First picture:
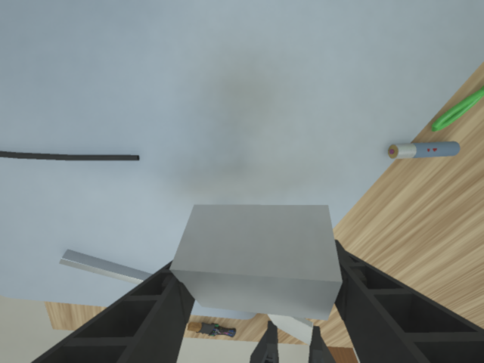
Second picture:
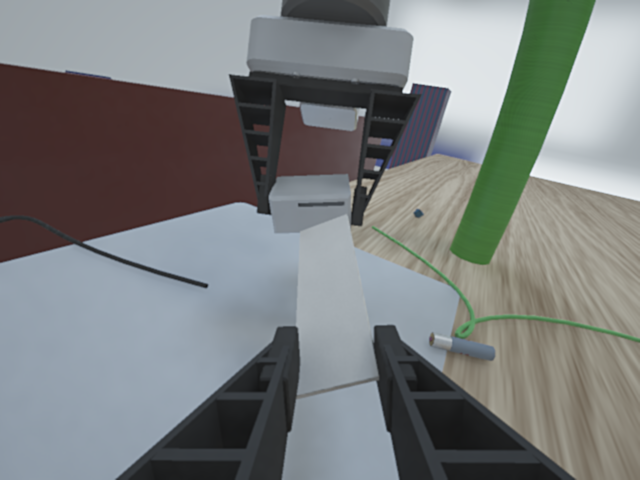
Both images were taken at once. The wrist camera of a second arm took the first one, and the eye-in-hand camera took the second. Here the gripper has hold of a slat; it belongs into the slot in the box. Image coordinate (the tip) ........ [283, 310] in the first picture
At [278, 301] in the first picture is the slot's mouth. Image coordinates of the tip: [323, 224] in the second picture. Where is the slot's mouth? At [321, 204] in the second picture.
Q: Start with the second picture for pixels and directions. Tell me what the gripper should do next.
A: Tilt the slat's tail end 3° left and 5° to the near side, pivoting on its tip. Twist it 20° clockwise, as seen from its tail end. Move the slat 1.8 mm left and 2.5 mm to the near side. Then push it straight in.
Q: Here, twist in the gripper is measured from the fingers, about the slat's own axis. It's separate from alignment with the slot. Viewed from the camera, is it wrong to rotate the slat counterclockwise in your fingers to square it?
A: Yes
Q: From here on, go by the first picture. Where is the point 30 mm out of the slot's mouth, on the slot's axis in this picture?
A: [281, 322]
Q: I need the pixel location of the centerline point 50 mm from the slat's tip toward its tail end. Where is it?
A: [290, 327]
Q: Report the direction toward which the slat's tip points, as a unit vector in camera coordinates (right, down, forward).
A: [-0.22, -0.64, -0.73]
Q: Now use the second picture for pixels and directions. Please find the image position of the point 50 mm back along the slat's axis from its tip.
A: [328, 296]
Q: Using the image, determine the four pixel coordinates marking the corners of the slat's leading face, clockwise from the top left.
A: [300, 231], [346, 214], [347, 217], [301, 234]
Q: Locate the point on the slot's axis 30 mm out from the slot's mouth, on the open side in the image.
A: [319, 229]
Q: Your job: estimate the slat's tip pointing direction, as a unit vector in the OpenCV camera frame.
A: [-0.03, -0.60, 0.80]
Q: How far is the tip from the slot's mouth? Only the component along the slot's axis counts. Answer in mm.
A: 19.8 mm
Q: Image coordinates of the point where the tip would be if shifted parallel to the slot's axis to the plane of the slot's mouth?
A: [324, 208]
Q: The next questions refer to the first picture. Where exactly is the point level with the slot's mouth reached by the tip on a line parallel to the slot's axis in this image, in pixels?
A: [282, 295]
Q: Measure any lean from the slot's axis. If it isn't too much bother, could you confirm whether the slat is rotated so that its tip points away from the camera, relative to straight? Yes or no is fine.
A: No
